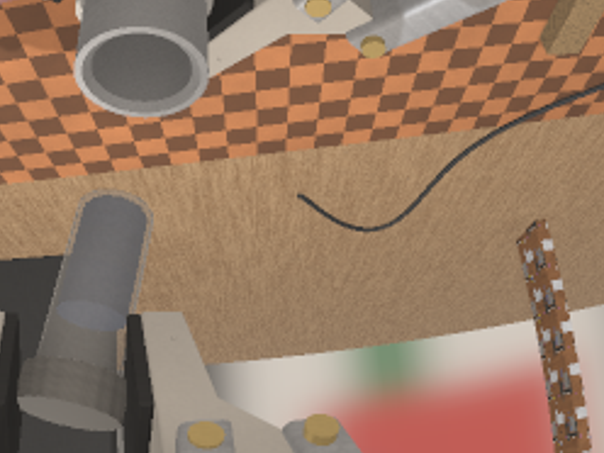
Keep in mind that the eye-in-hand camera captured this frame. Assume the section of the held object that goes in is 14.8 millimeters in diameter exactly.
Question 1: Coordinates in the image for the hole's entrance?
(141, 75)
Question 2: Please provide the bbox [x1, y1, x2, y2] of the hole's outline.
[90, 39, 192, 107]
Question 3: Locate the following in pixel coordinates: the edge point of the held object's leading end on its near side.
(118, 189)
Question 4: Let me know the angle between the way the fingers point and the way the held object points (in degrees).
37°
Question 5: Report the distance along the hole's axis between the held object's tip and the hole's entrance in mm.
7.0 mm
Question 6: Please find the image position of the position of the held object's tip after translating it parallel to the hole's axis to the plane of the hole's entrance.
(119, 177)
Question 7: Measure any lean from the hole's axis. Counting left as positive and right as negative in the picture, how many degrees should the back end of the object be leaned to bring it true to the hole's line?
-7°
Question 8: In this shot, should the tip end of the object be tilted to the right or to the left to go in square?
It should be tilted to the left.
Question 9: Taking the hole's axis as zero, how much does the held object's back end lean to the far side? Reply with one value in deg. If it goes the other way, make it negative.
-2
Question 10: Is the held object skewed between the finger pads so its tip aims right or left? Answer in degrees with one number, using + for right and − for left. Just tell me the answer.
13
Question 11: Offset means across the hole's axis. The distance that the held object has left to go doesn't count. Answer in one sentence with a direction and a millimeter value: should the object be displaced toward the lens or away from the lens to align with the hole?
It should be displaced 30.7 mm toward the lens.
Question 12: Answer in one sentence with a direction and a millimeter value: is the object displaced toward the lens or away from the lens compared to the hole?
It is displaced 30.7 mm away from the lens.
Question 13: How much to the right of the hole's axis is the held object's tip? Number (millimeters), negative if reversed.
-2.4
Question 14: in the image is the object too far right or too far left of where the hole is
too far left
